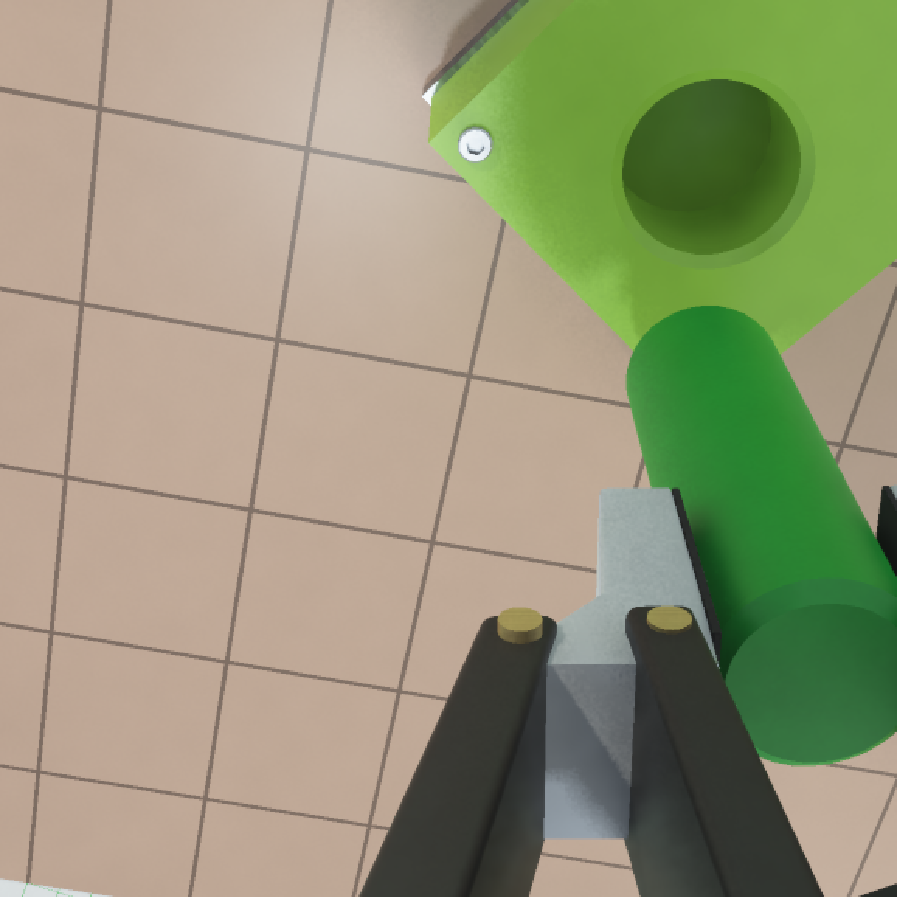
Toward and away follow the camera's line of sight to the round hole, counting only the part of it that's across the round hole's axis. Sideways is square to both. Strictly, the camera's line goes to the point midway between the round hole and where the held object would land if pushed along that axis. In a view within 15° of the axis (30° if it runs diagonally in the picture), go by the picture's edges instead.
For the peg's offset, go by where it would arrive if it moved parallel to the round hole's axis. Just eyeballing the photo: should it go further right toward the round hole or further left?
It should go further right.
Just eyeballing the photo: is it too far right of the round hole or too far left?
It's too far left.
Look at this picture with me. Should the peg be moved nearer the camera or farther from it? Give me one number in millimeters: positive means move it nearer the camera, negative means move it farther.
+23.7 mm
